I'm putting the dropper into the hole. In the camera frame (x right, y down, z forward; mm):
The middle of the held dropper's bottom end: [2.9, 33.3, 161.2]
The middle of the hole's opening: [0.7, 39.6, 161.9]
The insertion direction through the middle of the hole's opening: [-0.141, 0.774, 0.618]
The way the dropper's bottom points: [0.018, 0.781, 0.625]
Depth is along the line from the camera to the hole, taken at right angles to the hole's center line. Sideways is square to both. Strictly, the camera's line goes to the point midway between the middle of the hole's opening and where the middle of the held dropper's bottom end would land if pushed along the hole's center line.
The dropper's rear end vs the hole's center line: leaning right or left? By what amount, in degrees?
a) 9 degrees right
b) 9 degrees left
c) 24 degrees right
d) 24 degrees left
b
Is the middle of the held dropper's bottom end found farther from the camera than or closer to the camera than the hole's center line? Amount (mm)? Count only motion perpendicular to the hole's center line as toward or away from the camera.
4 mm farther
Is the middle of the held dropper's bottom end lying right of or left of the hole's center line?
Right
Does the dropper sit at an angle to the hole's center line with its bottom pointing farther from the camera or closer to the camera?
Farther
